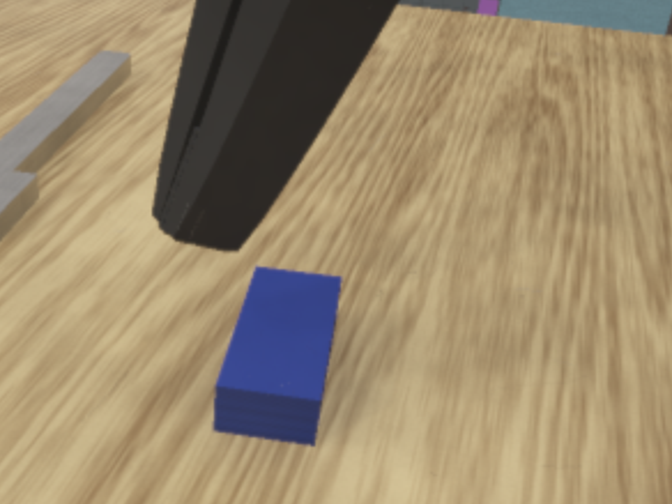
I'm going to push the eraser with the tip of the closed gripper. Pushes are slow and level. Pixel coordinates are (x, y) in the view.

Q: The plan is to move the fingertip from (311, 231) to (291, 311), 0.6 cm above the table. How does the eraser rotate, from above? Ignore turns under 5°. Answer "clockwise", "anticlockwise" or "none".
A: none
